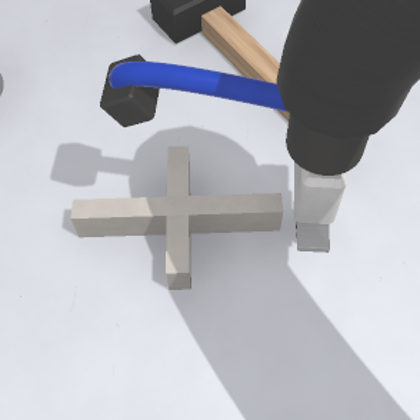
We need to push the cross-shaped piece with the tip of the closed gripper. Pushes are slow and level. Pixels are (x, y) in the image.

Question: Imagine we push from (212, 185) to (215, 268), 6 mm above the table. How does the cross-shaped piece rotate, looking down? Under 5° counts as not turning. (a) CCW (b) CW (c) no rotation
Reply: b
